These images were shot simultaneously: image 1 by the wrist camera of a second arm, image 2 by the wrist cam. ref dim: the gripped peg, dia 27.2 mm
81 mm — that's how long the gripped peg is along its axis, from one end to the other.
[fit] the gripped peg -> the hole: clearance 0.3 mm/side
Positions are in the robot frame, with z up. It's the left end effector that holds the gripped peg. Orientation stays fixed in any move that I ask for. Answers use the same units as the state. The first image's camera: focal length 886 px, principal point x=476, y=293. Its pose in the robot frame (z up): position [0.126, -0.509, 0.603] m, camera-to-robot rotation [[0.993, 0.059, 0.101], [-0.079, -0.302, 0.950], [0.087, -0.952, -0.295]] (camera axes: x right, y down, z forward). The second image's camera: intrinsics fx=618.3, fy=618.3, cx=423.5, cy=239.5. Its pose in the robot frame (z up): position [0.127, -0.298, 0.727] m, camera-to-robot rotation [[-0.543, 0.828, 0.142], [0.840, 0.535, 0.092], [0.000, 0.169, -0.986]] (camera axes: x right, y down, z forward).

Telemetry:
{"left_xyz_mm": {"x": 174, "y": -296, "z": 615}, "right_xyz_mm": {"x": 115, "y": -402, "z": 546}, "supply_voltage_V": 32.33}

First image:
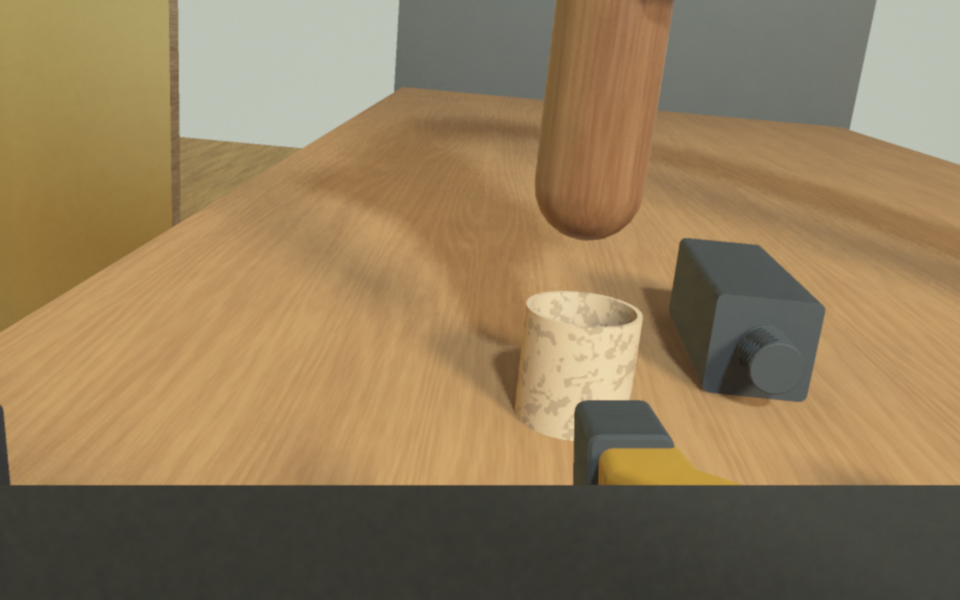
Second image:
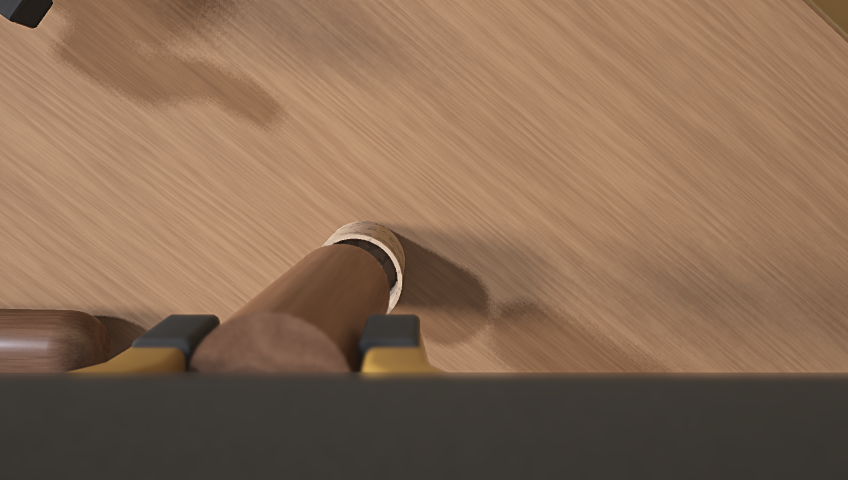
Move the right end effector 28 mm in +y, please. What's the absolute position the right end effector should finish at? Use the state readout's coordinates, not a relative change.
{"x": 115, "y": -374, "z": 546}

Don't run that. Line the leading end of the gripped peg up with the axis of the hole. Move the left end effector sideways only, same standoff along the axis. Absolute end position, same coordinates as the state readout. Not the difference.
{"x": 177, "y": -294, "z": 615}
